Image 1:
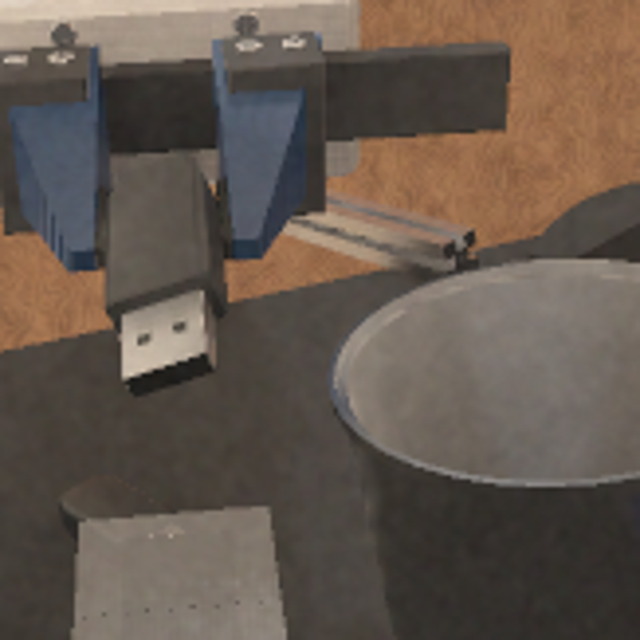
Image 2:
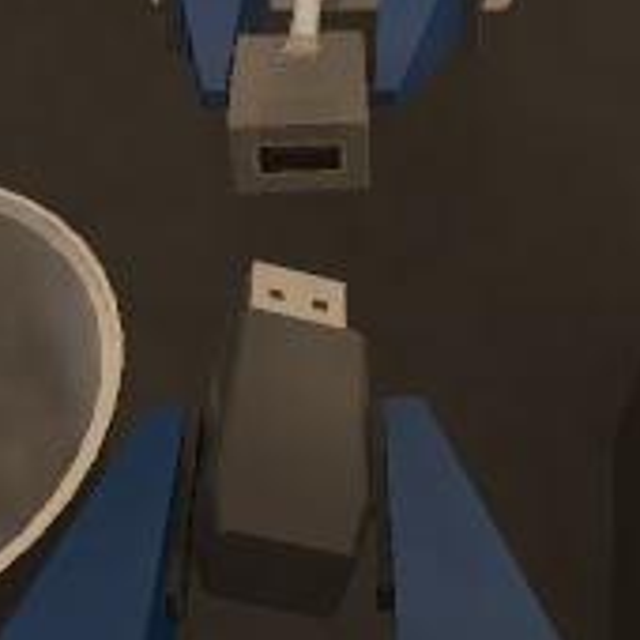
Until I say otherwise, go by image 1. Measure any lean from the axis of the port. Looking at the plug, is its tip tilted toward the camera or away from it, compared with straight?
away

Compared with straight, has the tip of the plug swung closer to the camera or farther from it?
farther

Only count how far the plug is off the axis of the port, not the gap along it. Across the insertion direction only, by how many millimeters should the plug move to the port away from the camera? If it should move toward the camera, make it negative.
+2 mm

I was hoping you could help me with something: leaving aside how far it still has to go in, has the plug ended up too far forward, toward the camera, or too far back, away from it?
forward

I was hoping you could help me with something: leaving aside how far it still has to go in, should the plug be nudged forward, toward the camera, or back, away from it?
back
